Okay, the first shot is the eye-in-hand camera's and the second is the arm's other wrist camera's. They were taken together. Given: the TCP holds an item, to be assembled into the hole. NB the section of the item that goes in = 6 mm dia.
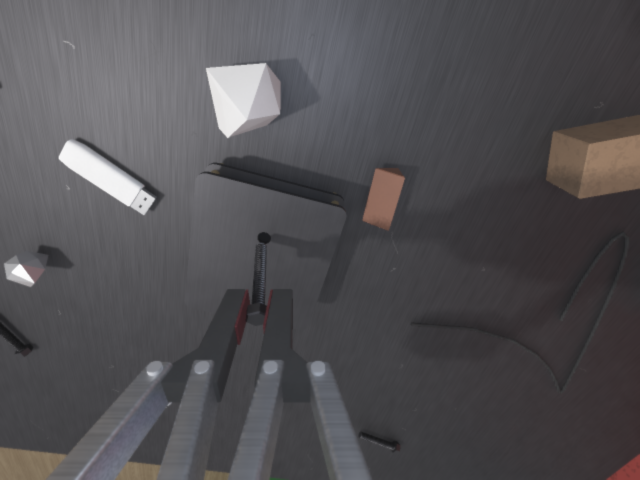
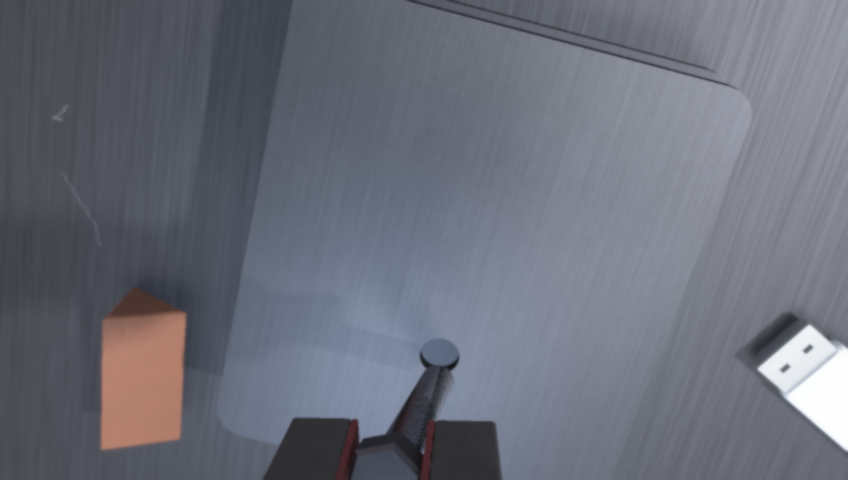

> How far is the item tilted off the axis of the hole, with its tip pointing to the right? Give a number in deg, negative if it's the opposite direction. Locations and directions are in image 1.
-9.4

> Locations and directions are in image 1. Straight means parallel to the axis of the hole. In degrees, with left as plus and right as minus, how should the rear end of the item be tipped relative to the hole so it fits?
+9.4°

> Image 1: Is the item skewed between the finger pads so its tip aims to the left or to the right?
left

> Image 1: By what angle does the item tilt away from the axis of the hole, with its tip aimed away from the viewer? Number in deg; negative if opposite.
-10.2

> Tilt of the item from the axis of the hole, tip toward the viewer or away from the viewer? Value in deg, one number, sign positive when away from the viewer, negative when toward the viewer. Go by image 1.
-10.2

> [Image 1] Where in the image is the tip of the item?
(261, 246)

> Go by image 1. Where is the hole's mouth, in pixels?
(264, 238)

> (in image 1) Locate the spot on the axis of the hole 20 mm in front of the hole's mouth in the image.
(258, 258)

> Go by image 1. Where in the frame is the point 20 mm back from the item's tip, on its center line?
(259, 275)

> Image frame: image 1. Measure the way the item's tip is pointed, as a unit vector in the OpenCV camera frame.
[-0.10, -0.67, 0.73]

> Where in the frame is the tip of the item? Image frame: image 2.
(437, 380)

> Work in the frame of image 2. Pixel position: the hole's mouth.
(439, 356)

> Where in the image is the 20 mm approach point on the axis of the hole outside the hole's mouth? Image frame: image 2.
(432, 413)

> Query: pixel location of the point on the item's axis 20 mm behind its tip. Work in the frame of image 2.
(417, 417)

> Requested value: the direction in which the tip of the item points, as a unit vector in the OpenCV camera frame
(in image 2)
[0.17, -0.14, 0.97]

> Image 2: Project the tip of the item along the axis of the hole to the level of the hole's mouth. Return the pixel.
(440, 356)

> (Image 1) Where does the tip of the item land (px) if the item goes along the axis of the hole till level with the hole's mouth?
(263, 238)

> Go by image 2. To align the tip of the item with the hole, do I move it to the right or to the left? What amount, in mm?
0.2 mm left
